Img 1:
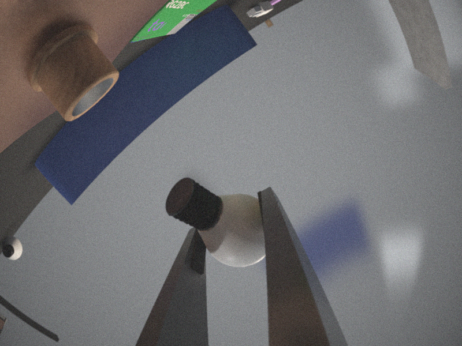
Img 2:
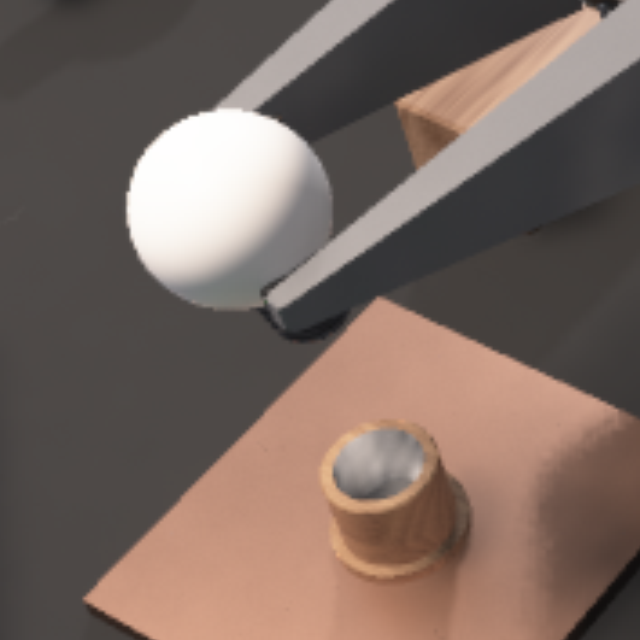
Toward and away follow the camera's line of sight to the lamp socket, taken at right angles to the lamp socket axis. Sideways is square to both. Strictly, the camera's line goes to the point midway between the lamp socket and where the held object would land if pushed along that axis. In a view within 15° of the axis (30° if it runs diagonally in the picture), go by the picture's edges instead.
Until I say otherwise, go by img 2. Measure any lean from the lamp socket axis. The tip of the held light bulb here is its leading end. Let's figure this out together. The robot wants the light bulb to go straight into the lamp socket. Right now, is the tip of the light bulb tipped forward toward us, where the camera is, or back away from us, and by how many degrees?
Back away from us, 10.2 degrees.
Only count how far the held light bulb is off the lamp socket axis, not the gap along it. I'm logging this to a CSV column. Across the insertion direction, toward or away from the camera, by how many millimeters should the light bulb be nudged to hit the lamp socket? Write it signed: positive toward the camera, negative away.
0.9
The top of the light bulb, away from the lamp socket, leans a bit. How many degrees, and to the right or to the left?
11.1° to the left
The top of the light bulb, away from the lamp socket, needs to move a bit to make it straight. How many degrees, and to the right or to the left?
11.1° to the right
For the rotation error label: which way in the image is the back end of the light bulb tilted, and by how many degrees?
Left, 11.1°
